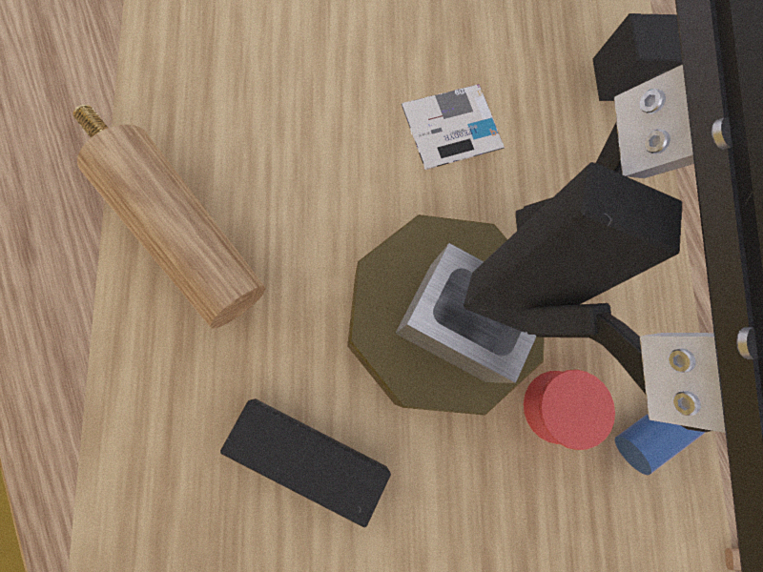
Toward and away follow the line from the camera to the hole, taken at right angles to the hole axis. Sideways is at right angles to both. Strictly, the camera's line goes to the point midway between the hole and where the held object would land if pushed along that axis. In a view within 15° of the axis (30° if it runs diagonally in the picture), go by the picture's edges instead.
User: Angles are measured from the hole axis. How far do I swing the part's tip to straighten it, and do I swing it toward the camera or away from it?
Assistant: 11°, away from the camera

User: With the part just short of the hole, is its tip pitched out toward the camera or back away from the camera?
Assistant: Out toward the camera

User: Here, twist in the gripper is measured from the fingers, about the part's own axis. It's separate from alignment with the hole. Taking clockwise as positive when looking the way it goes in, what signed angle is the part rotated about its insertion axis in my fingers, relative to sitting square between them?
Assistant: 27°

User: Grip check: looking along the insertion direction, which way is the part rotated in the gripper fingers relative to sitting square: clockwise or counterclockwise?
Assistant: Clockwise

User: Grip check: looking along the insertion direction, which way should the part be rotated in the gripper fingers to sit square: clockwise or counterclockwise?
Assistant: Counterclockwise

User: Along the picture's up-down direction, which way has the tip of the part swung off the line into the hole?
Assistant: Downward

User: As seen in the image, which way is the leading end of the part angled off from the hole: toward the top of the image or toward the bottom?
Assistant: bottom

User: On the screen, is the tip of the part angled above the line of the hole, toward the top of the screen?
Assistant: No

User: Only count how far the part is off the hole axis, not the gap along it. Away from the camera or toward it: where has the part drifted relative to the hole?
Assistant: Away from it

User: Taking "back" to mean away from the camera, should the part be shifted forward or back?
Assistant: forward

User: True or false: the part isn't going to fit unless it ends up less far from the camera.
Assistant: True

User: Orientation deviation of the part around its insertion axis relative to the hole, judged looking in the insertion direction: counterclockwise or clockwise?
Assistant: counterclockwise

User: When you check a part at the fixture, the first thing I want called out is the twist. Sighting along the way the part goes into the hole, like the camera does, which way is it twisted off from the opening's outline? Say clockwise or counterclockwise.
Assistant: counterclockwise
